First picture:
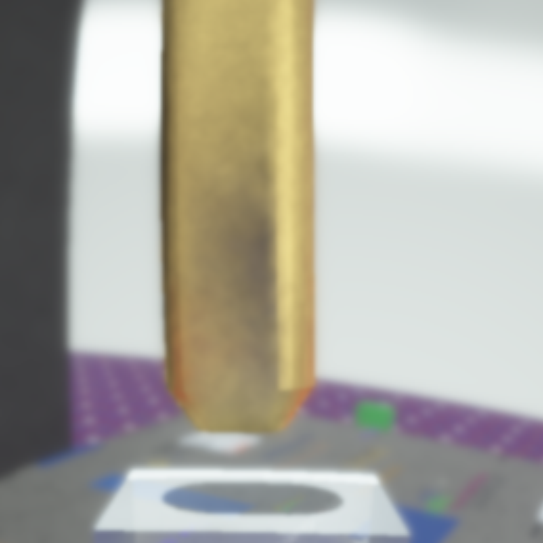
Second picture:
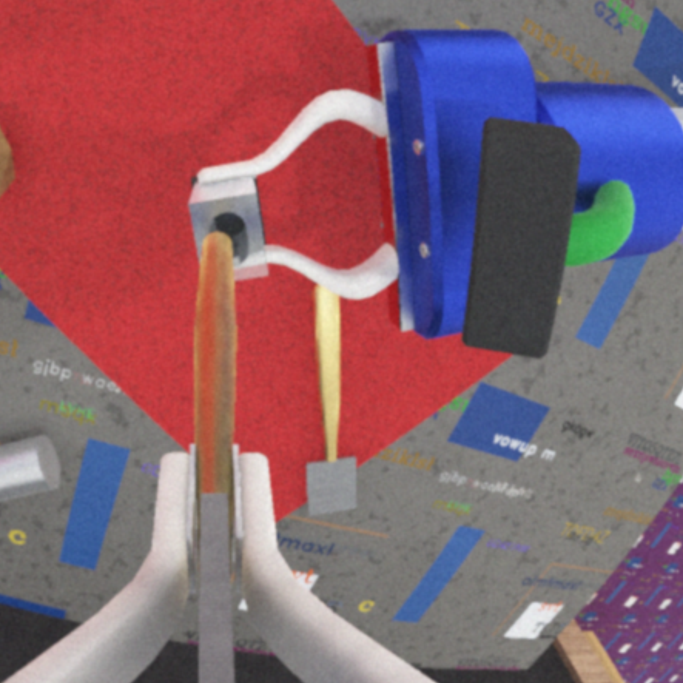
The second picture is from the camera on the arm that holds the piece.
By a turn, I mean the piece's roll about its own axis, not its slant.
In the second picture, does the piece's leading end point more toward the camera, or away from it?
away
